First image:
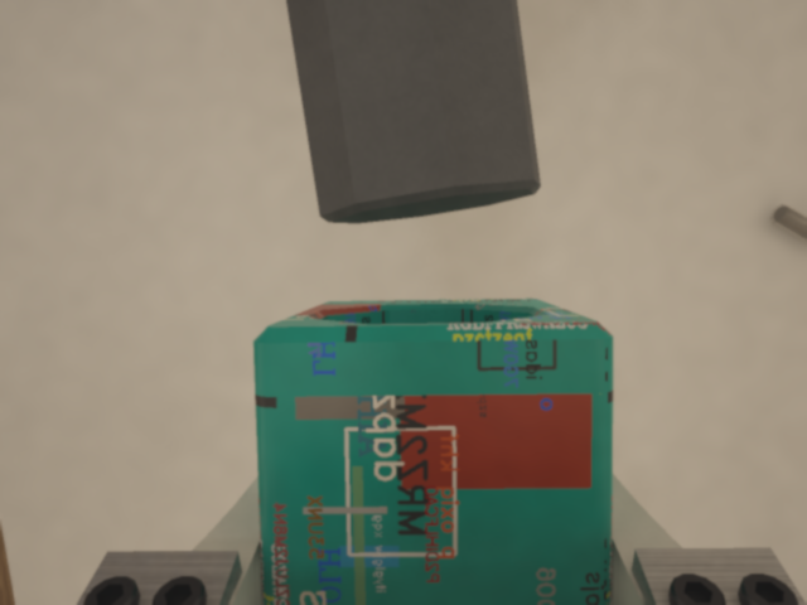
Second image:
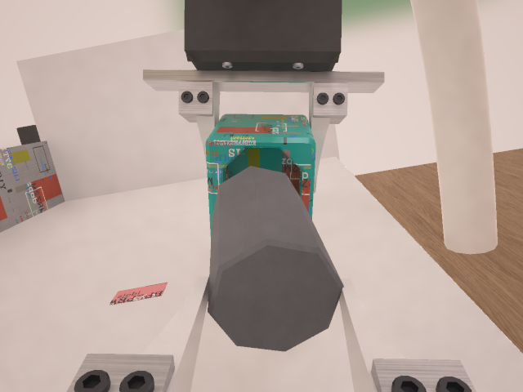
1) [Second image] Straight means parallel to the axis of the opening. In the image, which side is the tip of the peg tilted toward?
Left

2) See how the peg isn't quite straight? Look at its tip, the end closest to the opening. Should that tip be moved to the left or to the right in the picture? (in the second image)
Right

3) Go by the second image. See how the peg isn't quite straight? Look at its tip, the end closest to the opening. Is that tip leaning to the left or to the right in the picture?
Left

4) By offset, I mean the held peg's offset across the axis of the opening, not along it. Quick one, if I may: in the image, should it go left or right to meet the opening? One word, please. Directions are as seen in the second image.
right

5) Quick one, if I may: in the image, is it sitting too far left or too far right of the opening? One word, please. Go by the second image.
left

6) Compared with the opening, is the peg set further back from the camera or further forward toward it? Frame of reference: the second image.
Further back

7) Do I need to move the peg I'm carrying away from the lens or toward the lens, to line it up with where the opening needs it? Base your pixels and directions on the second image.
I need to move it toward the lens.
